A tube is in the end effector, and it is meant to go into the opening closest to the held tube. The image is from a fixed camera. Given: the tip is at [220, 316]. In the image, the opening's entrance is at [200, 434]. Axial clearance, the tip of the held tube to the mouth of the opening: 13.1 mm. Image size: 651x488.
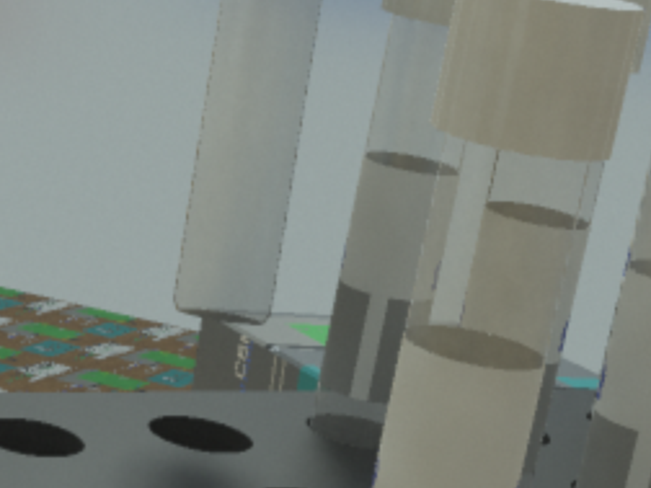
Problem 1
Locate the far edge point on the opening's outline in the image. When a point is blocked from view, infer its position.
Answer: [203, 418]
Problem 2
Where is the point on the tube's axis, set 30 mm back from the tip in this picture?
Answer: [265, 36]
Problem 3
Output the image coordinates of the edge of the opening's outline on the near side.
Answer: [197, 450]
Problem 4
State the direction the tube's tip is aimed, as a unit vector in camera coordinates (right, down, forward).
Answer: [-0.15, 0.99, 0.08]
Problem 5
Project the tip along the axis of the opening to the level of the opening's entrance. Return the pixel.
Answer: [198, 432]
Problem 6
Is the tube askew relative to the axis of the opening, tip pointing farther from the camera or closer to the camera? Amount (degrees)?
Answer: Closer, 9°
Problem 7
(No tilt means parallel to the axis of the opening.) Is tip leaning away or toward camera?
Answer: toward
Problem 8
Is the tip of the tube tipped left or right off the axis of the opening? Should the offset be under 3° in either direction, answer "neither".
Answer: neither
